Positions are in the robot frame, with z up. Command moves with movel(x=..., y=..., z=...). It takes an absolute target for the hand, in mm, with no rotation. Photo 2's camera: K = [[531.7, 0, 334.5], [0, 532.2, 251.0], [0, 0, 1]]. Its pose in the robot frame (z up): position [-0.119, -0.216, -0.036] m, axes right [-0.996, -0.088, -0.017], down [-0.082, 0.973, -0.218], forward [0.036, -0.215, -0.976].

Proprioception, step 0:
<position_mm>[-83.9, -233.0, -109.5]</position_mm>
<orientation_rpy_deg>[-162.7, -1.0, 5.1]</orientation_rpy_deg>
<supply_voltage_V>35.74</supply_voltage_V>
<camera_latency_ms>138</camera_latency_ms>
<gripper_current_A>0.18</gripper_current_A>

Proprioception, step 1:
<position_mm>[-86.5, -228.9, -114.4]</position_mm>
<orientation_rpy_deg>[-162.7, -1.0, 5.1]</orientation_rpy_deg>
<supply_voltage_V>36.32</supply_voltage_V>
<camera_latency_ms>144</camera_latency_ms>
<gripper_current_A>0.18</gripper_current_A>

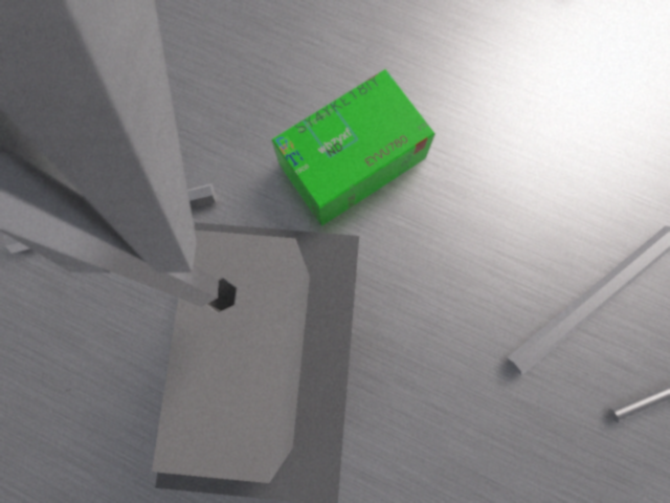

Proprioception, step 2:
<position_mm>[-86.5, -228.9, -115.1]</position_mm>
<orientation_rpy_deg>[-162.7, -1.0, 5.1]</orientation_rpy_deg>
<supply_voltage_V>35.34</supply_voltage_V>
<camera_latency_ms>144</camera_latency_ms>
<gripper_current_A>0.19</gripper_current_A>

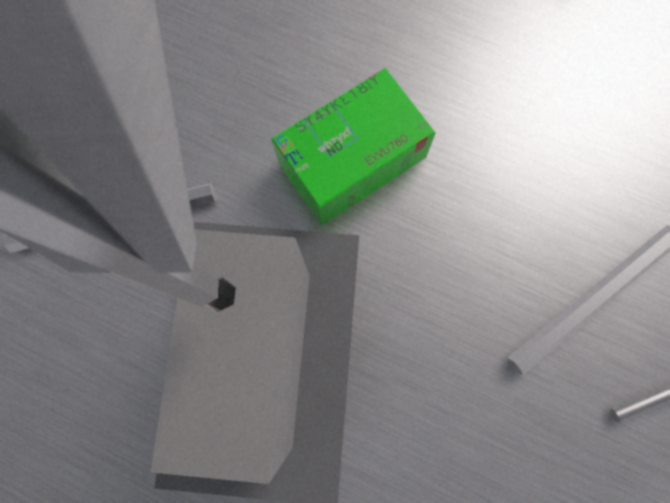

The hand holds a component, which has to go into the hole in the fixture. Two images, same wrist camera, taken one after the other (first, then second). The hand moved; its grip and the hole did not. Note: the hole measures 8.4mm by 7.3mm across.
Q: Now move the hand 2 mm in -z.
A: movel(x=-86.5, y=-228.9, z=-117.1)
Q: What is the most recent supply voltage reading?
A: 35.34 V
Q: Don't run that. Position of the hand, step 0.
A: [-83.9, -233.0, -109.5]
